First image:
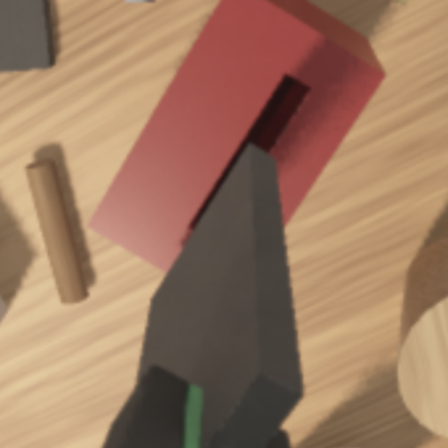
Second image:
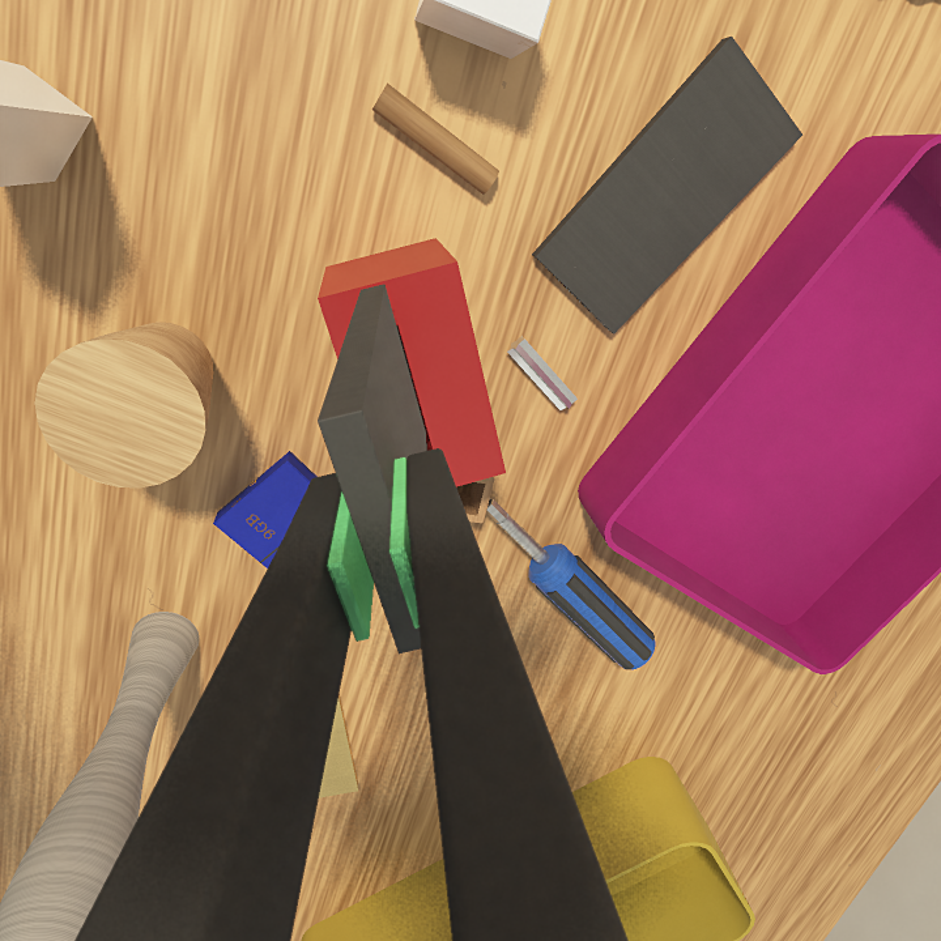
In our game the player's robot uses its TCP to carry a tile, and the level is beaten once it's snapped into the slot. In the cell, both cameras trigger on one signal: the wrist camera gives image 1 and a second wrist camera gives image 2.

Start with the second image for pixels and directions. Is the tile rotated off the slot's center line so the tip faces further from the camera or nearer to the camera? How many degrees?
0 degrees
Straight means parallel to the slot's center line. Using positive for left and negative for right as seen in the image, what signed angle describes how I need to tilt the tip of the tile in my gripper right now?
4°
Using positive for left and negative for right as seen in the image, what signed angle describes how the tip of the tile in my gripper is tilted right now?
-4°
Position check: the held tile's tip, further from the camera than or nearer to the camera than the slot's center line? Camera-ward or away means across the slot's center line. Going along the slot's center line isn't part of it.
nearer
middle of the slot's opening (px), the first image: (247,159)
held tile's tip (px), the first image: (211,230)
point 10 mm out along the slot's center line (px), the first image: (245,171)
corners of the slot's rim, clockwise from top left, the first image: (285,72), (311,88), (212,241), (187,227)
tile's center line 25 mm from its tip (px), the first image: (208,276)
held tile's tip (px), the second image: (394,364)
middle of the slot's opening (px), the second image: (406,397)
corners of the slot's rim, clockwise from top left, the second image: (374,331), (397,325), (435,458), (414,464)
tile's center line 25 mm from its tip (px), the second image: (392,393)
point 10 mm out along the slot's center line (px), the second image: (408,408)
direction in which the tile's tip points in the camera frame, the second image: [-0.08, -0.43, 0.90]
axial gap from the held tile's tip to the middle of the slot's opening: 13.5 mm
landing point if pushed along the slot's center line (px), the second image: (392,352)
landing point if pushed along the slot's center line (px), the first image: (215,210)
